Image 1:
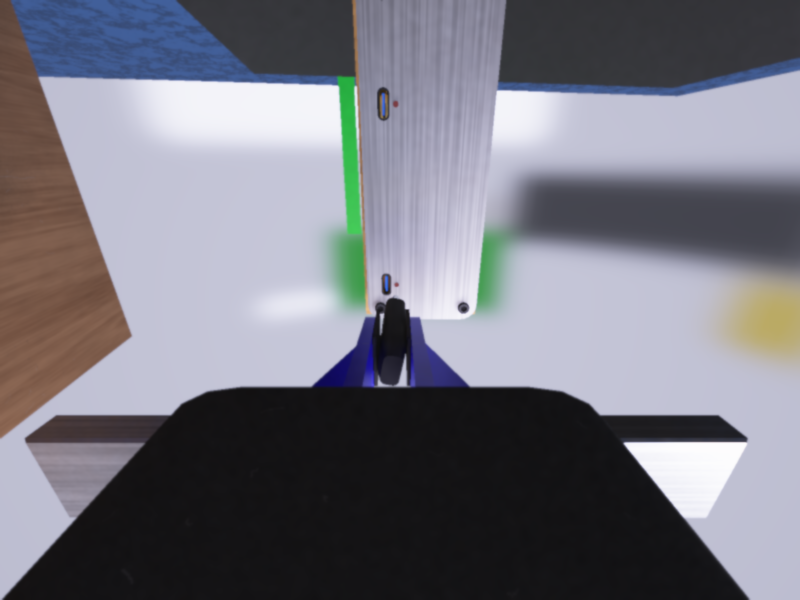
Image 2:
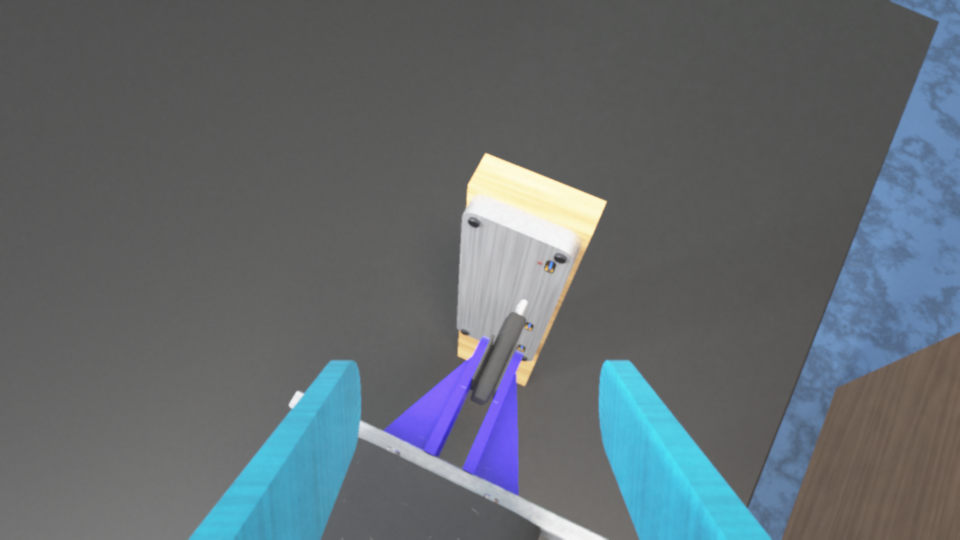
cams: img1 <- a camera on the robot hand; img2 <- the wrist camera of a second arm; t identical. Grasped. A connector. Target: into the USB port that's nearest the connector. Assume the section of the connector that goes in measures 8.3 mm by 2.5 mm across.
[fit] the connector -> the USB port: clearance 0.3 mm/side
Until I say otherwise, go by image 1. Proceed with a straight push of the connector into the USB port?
No. Roll the connector 10.9 degrees counterclockwise, as seen from its rear end. Shift the connector 4 mm left and 1 mm to the near side. Then slide it straight in.

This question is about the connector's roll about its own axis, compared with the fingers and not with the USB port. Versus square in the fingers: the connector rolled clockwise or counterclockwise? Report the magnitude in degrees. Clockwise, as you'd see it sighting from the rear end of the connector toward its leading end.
10.9 degrees clockwise

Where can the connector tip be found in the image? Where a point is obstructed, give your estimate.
[394, 304]

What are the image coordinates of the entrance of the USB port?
[386, 284]

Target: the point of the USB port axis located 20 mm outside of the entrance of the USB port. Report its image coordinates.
[384, 303]

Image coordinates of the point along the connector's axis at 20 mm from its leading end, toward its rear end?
[393, 330]

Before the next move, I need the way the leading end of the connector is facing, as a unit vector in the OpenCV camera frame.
[0.00, -0.38, 0.92]

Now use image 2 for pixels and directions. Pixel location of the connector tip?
[523, 303]

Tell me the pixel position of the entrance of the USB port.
[550, 266]

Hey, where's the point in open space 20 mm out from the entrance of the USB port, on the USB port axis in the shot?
[531, 308]

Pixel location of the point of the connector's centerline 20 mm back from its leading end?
[502, 348]

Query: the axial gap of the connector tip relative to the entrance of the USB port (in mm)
20

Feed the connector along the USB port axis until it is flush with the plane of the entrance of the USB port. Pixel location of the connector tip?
[541, 262]

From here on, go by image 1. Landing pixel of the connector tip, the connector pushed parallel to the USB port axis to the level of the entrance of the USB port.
[395, 286]
